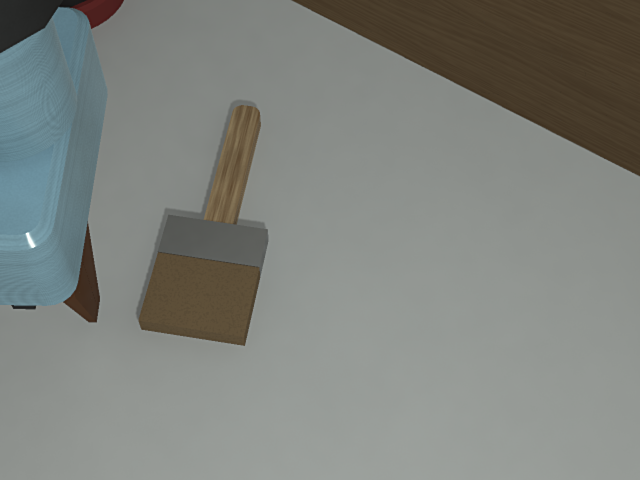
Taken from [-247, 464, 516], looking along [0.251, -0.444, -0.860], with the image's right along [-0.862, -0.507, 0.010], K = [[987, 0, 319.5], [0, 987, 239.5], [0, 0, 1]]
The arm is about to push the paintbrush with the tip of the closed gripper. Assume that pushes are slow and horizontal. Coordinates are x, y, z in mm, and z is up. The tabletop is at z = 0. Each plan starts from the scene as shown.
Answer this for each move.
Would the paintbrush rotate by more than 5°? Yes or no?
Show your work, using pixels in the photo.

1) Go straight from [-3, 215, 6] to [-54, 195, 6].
Center of mass: [215, 240]
Path: [175, 188] to [263, 200]
Looking along the push, its line passes 32 mm left of the center of mass.
Pushing on the left turns it clockwise.
Answer: Yes

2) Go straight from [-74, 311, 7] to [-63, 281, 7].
Center of mass: [215, 240]
Path: [182, 367] to [196, 314]
The line of the push goes through the center of mass.
That leaves almost no lever to turn it.
Answer: No
